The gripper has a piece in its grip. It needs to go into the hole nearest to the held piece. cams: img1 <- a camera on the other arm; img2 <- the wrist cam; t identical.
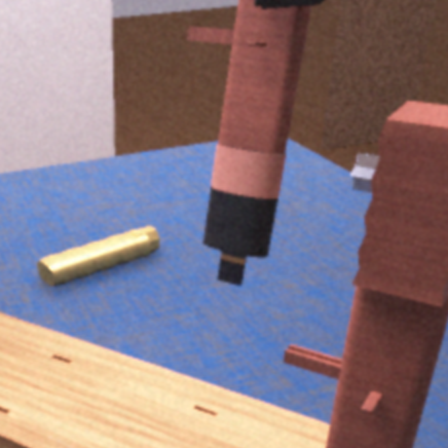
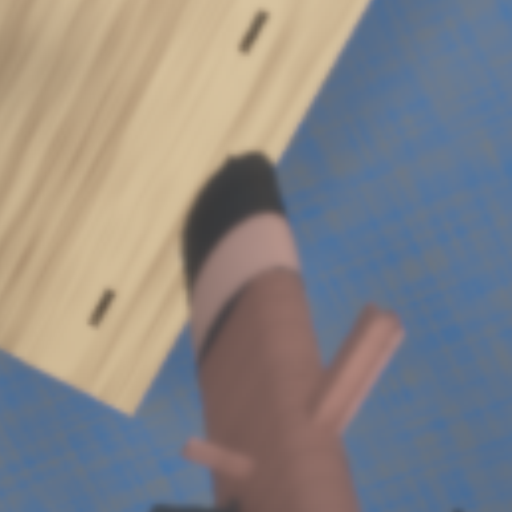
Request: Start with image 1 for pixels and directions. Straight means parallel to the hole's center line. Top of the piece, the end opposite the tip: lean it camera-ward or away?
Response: Camera-ward
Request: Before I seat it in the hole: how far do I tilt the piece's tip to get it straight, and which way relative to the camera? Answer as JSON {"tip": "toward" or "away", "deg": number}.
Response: {"tip": "away", "deg": 11}
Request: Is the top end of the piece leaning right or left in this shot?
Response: Right.
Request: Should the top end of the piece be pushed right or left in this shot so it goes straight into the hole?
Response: Left.
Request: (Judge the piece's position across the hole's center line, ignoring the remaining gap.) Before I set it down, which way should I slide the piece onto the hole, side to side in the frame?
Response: Left
